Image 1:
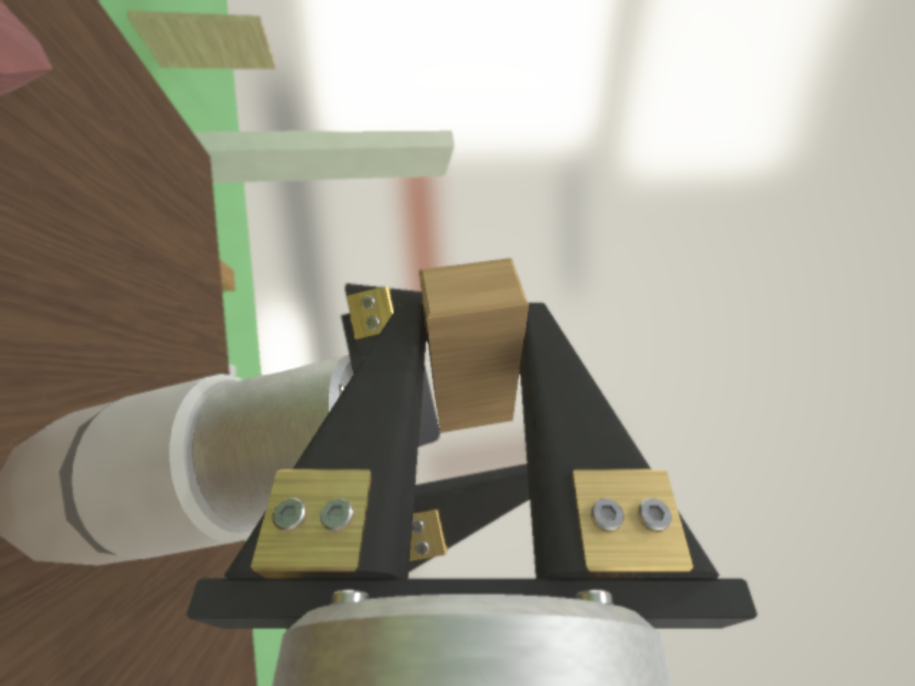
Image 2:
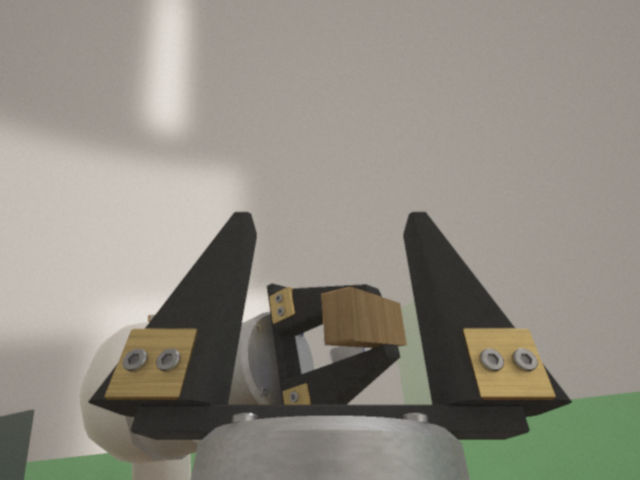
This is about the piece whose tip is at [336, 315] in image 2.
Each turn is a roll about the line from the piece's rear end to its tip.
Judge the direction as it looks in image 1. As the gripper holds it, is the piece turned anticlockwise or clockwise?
anticlockwise

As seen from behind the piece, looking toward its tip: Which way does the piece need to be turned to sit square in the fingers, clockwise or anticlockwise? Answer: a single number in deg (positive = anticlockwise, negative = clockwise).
-11

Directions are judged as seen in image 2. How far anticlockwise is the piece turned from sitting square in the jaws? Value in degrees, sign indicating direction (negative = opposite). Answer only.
-11

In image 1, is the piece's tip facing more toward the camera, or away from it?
away
